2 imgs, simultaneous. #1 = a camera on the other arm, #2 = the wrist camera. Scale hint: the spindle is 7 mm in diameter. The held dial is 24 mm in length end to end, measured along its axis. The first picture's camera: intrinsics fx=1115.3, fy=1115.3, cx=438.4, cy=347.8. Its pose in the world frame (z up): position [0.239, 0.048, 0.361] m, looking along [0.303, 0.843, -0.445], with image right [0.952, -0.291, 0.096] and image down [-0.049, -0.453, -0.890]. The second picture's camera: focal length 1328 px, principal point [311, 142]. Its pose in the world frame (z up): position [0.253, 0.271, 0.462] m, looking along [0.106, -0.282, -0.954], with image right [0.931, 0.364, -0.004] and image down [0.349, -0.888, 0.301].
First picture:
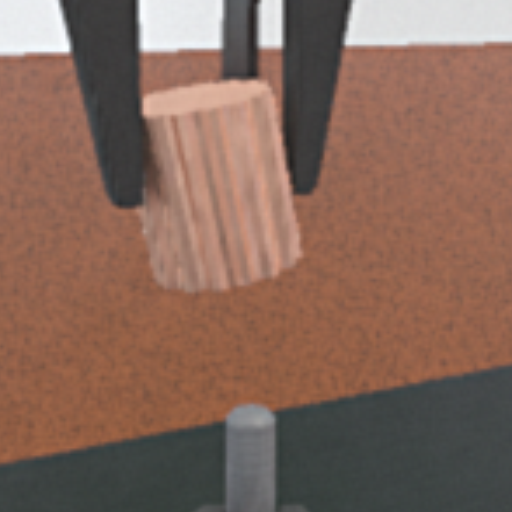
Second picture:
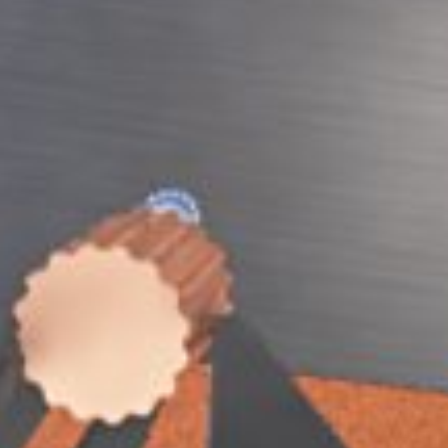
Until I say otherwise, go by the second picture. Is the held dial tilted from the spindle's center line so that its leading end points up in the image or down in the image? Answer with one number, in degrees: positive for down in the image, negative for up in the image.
1
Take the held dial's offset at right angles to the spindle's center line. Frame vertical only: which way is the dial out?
Toward the top
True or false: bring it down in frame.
True
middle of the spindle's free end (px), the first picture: [250, 410]
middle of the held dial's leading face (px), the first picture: [228, 264]
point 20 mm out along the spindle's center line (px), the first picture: [249, 271]
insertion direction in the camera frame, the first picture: [-0.04, 0.95, 0.30]
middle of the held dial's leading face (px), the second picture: [154, 285]
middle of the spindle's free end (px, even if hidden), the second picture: [147, 320]
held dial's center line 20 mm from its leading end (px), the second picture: [110, 325]
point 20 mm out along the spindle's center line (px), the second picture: [137, 362]
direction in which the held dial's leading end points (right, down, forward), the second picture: [0.14, -0.13, 0.98]
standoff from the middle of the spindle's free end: 18.6 mm
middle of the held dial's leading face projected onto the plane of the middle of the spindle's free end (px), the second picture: [161, 253]
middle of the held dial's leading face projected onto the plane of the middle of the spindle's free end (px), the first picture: [230, 387]
